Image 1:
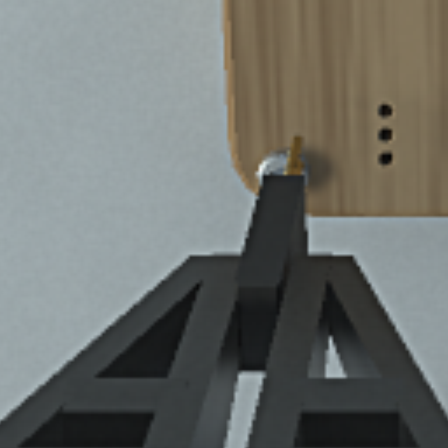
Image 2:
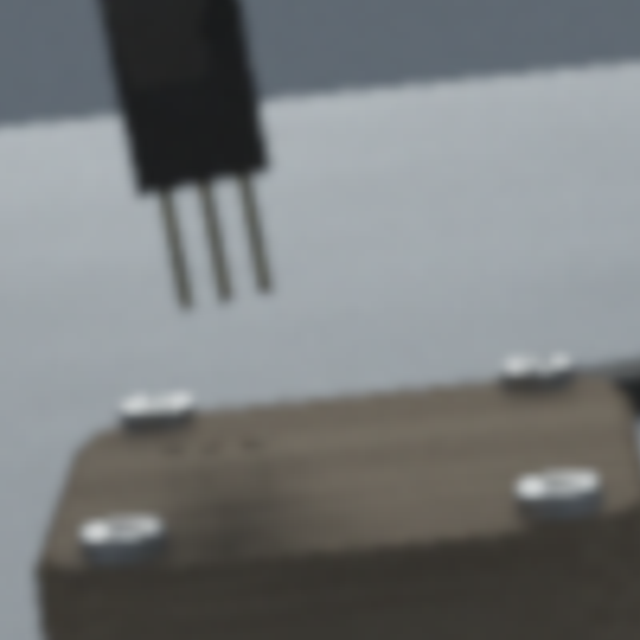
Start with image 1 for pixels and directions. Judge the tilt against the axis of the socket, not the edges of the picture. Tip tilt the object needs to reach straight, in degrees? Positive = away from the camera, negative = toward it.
+4°
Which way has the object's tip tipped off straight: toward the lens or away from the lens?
Toward the lens, by 4°.
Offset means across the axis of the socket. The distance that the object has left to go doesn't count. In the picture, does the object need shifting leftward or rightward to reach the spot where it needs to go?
It needs shifting rightward.
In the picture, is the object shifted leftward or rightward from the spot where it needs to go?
It's shifted leftward.
